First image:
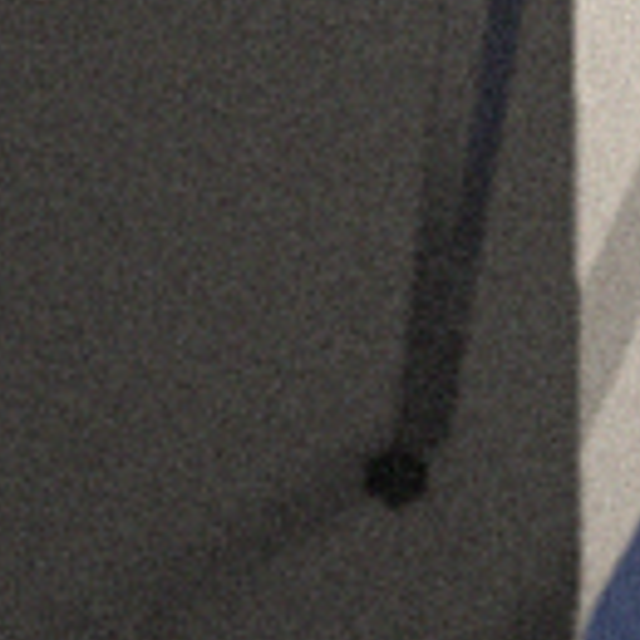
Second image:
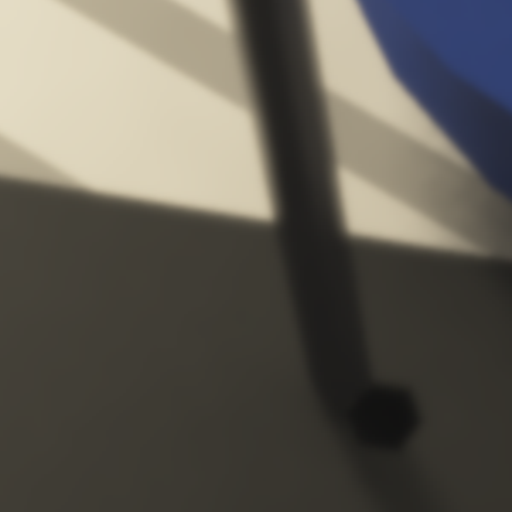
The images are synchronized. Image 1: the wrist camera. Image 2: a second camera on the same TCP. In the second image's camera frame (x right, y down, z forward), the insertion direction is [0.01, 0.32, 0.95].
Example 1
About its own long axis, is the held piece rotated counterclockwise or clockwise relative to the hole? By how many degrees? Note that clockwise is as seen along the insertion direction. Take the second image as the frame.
0 degrees

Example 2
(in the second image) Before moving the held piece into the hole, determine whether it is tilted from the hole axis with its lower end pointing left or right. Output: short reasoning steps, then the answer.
Lower end at (340, 379)
30 mm back along its center line: (267, 5)
If it were straight, that would be at (392, 85)
The difference has a component of 139.7 px left
At about 24.31 px/mm, that's 139.7 / 24.31 = 5.7 mm
Its back end leans asin(5.7 / 30) = 11° that way, so its lower end points right
Answer: Right

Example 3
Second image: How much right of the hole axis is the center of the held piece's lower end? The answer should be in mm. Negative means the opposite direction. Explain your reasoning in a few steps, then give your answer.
Lower end at (340, 379), hole at (385, 415)
Gap along the axis ≈ 0.4 mm
Pushed straight in, it lands at (340, 383)
Its miss has a component of 50.4 px left
Scale that way ≈ 18.3 px/mm
Offset = 50.4 / 18.3 = 2.8 mm
Answer: -2.8

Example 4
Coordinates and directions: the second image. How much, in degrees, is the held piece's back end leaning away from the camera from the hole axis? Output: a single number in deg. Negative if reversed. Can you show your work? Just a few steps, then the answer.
Lower end at (340, 379)
30 mm back along its center line: (267, 5)
If it were straight, that would be at (392, 85)
The difference has a component of 65.7 px farther from the camera
At about 21.15 px/mm, that's 65.7 / 21.15 = 3.1 mm
Its back end leans asin(3.1 / 30) = 6° that way, so its lower end points closer to the camera
Answer: 6

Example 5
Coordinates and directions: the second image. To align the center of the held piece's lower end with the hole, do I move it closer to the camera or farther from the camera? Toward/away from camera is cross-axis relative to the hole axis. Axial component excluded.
Closer

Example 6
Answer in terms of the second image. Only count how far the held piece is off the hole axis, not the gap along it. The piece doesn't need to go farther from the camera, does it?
No, it doesn't.
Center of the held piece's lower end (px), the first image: (421, 428)
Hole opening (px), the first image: (396, 476)
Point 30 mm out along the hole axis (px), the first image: (362, 238)
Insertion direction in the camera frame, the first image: [-0.05, 0.25, 0.97]
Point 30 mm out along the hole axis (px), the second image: (452, 132)
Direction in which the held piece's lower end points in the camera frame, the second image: [0.18, 0.45, 0.88]
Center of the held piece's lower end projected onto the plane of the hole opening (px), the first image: (422, 431)

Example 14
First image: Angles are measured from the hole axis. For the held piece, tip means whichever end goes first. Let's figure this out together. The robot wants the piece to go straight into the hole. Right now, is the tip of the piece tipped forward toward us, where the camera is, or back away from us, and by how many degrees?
Forward toward us, 10 degrees.

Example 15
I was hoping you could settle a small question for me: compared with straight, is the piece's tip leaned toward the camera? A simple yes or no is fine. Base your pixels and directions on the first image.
Yes
